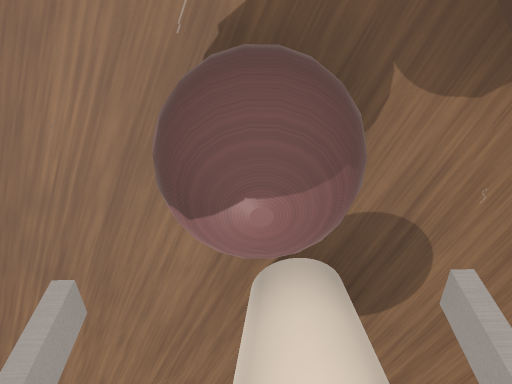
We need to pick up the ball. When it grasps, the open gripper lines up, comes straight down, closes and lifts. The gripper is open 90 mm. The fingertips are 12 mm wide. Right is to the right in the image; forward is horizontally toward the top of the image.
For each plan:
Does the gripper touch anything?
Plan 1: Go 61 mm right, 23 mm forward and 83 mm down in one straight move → Yes
